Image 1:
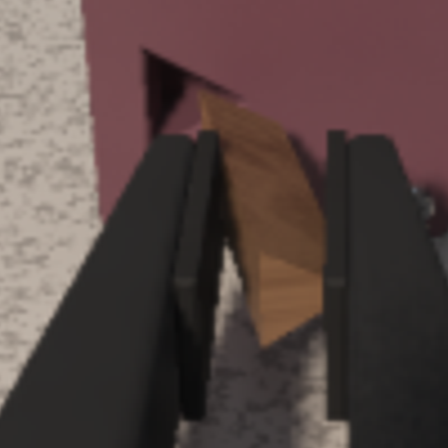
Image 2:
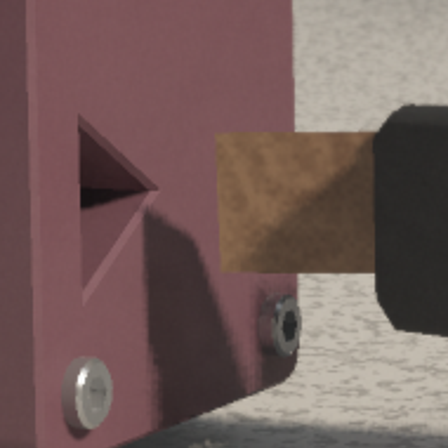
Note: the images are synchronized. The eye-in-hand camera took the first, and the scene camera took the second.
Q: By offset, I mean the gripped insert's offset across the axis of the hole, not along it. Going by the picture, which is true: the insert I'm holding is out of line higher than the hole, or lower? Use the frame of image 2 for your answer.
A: higher

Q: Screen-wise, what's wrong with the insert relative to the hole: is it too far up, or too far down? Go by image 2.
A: It's too far up on the screen.

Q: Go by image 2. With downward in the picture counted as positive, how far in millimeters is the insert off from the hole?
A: -1.0 mm

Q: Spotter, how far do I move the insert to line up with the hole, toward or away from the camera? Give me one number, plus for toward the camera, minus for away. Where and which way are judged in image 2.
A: +6.1 mm

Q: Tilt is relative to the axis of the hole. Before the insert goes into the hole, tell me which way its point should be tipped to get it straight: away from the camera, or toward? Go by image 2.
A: Away

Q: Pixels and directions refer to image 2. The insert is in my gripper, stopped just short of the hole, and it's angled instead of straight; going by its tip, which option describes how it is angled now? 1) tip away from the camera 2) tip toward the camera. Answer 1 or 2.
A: 2

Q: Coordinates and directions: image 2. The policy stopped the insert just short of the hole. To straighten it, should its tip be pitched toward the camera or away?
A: Its tip should be pitched away from the camera.

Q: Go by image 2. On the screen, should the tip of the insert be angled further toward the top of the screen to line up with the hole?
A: Yes
